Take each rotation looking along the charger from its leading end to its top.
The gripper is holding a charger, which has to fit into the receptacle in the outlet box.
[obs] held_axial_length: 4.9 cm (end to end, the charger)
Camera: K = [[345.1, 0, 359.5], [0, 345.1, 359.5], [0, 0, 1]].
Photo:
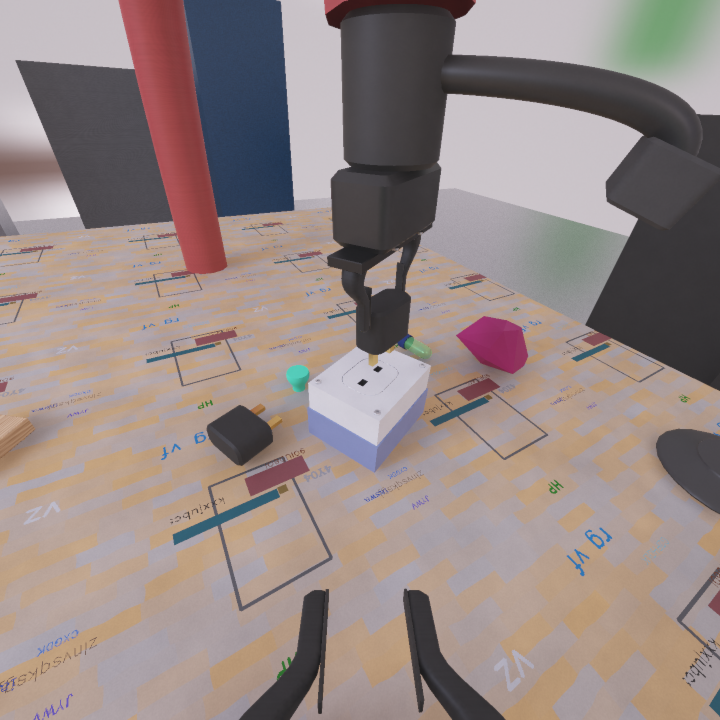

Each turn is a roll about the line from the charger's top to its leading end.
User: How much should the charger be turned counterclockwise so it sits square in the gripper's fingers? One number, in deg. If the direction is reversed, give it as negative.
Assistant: -7
